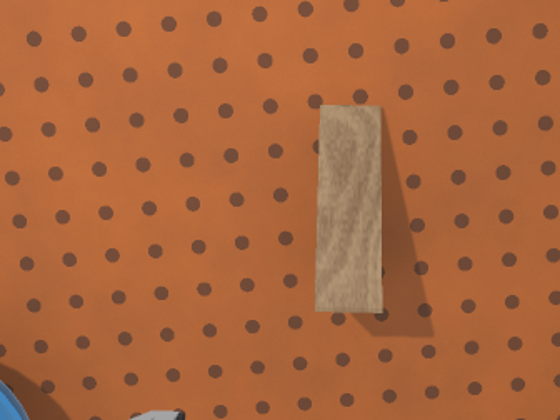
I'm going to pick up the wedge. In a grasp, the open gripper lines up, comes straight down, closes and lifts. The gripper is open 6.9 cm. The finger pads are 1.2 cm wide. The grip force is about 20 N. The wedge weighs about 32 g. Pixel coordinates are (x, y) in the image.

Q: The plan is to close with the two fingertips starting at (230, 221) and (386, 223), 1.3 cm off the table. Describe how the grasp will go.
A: It's held firmly, and lifts cleanly.
